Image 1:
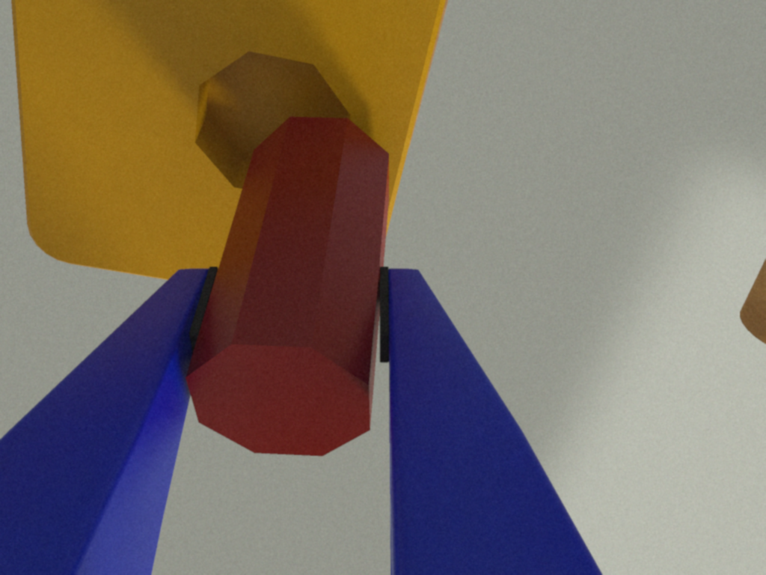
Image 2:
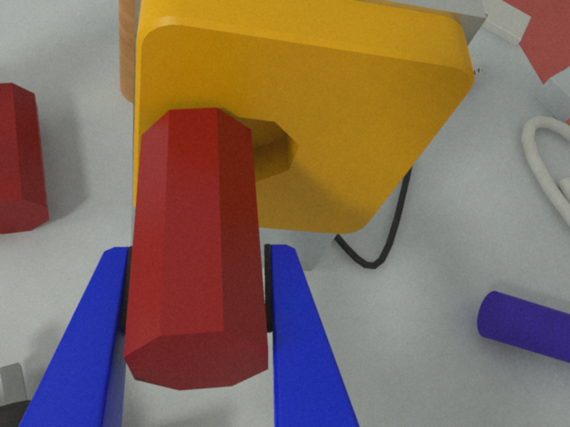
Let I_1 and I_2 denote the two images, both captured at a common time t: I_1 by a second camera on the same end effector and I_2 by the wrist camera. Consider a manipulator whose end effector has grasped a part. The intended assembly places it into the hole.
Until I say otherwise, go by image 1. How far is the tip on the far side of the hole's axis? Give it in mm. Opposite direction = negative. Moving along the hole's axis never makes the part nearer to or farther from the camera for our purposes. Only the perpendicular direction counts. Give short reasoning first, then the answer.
Image 1: tip at x=322, y=174, hole at x=271, y=128
Image 2: tip at x=198, y=147, hole at x=240, y=152
Let g be the gap along the axis, d the offset away from image 1's camera, and s the offset to the right in image 1
s ≈ 11.1 mm
In image 1 it looks 5.5 mm out along the axis: 0.44 g + 0.89 d - 0.07 s = 5.5
In image 2 it looks -0.9 mm out along the axis: 0.82 g - 0.56 d - 0.11 s = -0.9
Solving: g = 3.9 mm, d = 5.1 mm
Final answer: 5.1

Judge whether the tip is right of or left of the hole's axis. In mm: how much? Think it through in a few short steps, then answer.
Tip at x=322, y=174, hole at x=271, y=128
Gap along the axis ≈ 3.9 mm
Pushed straight in, it lands at x=324, y=165
Its miss has a component of 58.3 px right
Scale that way ≈ 5.25 px/mm
Offset = 58.3 / 5.25 = 11.1 mm
Final answer: 11.1 mm right

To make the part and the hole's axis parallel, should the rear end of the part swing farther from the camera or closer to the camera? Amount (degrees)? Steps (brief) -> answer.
Tip at x=322, y=174
50 mm back along its center line: x=284, y=380
If it were straight, that would be at x=300, y=345
The difference has a component of 39.5 px farther from the camera
At about 5.21 px/mm, that's 39.5 / 5.21 = 7.6 mm
Its rear end leans asin(7.6 / 50) = 9° that way, so its tip points closer to the camera
Final answer: 9 deg closer
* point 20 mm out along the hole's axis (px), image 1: x=258, y=180
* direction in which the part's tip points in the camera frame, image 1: [0.06, -0.70, 0.71]
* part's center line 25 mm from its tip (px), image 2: x=199, y=233
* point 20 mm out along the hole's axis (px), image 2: x=239, y=221
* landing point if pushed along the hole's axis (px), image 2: x=199, y=134
